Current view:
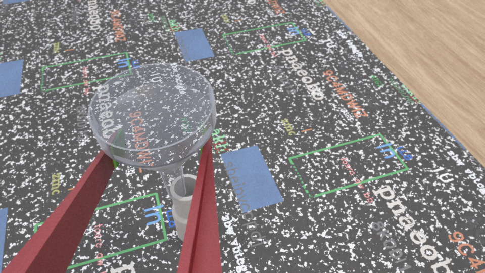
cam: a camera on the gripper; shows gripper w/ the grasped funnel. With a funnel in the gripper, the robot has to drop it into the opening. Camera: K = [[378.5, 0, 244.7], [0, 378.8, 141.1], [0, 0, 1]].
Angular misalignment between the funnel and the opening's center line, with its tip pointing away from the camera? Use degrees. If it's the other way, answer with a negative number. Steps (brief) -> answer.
If it were straight, the funnel would be seen about 36° from end-on
It's seen about 34° from end-on
Its tail end leans 36 - 34 = 2° toward the camera, so its tip points away from the camera
Final answer: 2
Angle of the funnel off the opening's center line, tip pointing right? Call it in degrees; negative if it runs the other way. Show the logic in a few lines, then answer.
Tip at (177, 192)
50 mm back along its center line: (159, 128)
If it were straight, that would be at (161, 125)
The difference has a component of 3.1 px left
At about 2.4 px/mm, that's 3.1 / 2.4 = 1.3 mm
Its tail end leans asin(1.3 / 50) = 1° that way, so its tip points right
Final answer: 1
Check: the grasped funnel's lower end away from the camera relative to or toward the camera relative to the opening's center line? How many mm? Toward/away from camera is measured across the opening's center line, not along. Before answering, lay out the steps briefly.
Tip at (177, 192), opening at (186, 186)
Gap along the axis ≈ 10.7 mm
Pushed straight in, it lands at (180, 203)
Its miss has a component of 15.2 px toward the camera
Scale that way ≈ 1.47 px/mm
Offset = 15.2 / 1.47 = 10.3 mm
Final answer: 10.3 mm toward
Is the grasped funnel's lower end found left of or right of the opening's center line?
Left
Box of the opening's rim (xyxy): [174, 177, 198, 196]
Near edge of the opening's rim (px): (188, 196)
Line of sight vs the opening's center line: 37 degrees
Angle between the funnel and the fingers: 71 degrees
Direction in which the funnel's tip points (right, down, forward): [0.02, 0.64, 0.76]
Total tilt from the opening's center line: 3 degrees
